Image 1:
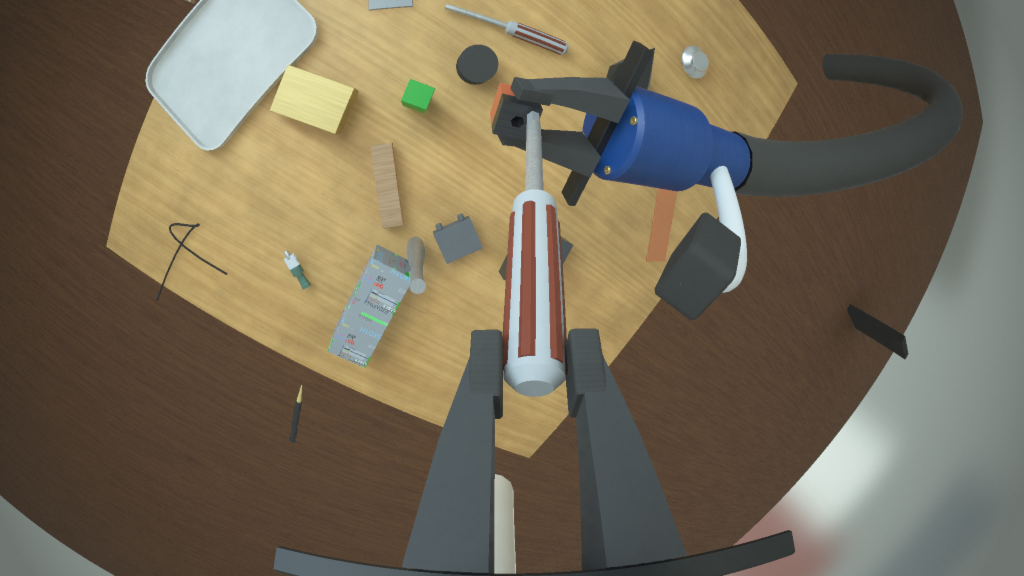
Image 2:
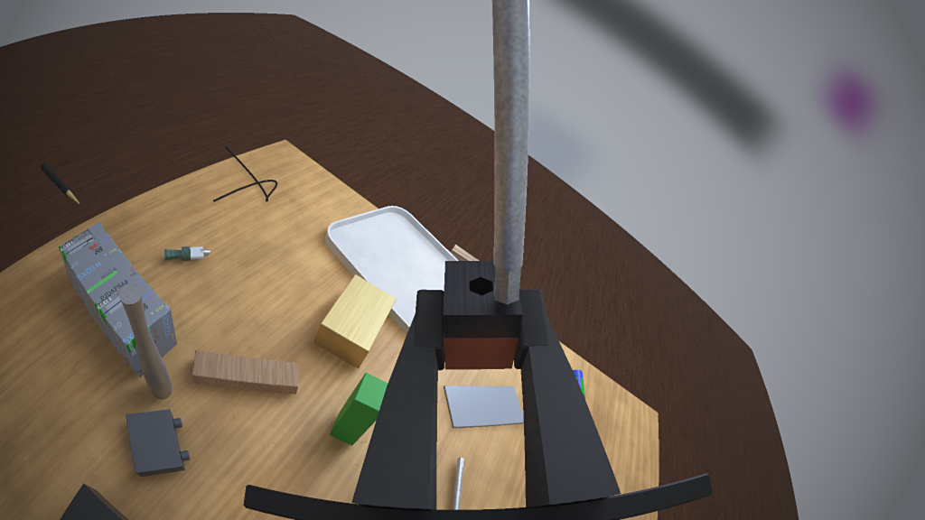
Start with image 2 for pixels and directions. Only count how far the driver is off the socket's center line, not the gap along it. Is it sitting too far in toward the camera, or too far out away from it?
Too far in toward the camera
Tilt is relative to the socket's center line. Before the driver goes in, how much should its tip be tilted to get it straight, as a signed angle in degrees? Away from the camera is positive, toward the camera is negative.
+6.8°
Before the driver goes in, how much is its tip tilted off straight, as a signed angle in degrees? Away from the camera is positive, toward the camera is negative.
-6.8°
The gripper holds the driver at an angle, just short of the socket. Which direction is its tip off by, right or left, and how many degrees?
Right, 3.1 degrees
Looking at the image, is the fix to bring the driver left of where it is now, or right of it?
The fix is to bring it left.
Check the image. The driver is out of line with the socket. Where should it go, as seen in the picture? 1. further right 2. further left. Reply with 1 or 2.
2
